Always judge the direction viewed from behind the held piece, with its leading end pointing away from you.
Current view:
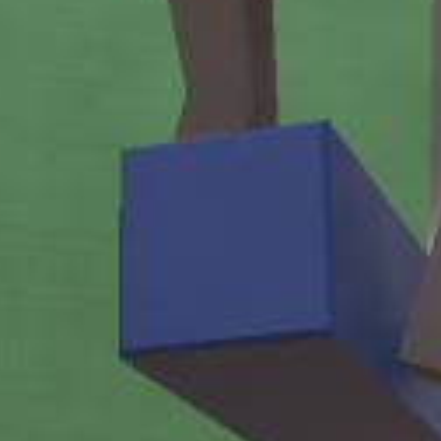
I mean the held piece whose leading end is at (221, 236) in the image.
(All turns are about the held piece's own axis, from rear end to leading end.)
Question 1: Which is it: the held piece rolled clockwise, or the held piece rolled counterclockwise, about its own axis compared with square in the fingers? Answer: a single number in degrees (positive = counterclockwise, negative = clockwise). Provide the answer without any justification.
-21
